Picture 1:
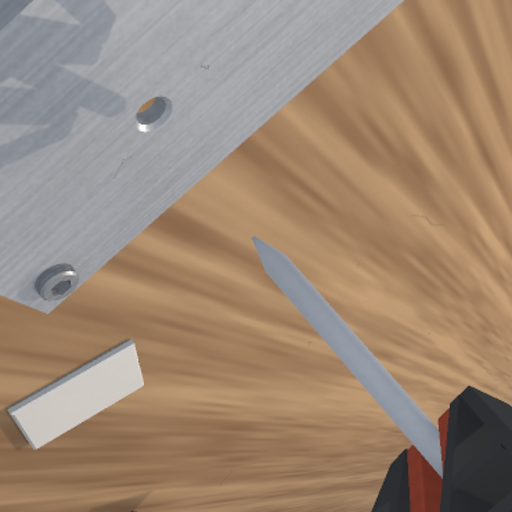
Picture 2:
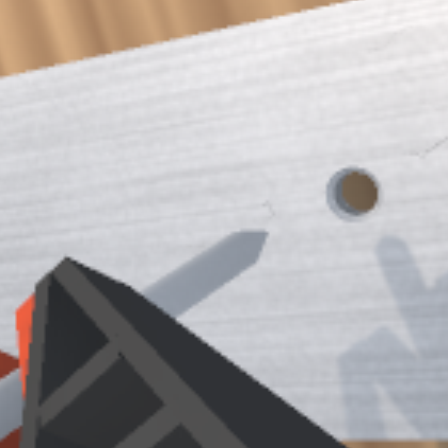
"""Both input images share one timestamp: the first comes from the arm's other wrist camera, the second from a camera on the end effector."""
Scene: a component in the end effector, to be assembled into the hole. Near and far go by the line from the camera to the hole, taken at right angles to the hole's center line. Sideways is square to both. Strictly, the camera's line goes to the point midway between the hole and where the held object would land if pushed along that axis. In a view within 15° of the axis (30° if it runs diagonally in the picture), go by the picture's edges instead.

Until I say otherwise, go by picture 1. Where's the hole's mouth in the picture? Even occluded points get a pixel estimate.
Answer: (153, 114)

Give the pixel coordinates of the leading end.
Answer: (253, 237)

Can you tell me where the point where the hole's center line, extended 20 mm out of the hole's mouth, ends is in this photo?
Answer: (250, 234)

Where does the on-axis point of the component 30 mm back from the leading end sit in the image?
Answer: (422, 432)

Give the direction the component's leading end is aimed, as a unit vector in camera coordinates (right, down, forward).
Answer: [-0.62, -0.73, 0.30]

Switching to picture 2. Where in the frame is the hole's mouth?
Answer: (353, 194)

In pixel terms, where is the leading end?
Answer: (265, 233)

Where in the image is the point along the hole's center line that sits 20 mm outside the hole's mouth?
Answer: (267, 240)

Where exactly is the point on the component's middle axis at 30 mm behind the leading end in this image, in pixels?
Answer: (72, 361)

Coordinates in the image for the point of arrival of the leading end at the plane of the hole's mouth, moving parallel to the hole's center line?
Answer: (352, 188)

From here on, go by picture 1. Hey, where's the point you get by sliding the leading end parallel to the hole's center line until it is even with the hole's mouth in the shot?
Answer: (156, 116)

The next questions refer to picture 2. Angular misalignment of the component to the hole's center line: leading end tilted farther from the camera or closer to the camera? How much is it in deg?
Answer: Closer, 3°

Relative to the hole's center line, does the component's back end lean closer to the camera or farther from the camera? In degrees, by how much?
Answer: Farther, 3°

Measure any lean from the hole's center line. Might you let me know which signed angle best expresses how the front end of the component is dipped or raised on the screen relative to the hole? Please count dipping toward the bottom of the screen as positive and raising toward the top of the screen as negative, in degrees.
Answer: -3°

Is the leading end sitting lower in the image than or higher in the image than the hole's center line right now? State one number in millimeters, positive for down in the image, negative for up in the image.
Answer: -0.6

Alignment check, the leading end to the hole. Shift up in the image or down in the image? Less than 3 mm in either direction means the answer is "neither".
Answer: neither
